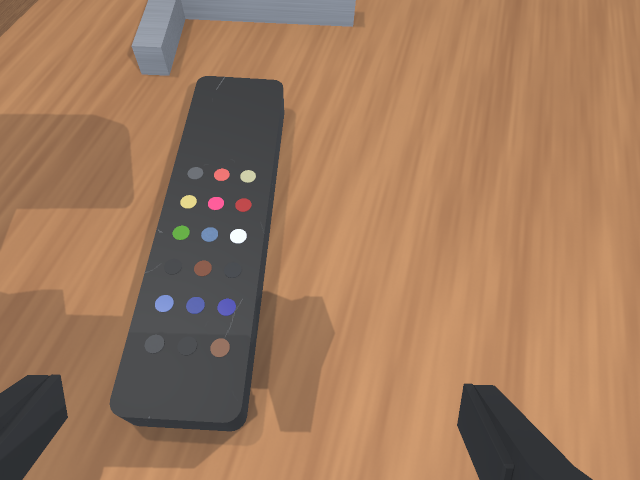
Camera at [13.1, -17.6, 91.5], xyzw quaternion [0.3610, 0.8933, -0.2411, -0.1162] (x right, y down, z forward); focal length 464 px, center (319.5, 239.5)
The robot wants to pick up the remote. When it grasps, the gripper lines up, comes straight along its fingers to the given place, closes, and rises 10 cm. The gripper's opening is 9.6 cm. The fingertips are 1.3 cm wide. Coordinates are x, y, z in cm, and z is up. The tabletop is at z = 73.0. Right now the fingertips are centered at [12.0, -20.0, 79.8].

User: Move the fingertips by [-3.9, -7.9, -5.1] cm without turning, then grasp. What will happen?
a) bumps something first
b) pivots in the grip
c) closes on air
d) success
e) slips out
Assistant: d
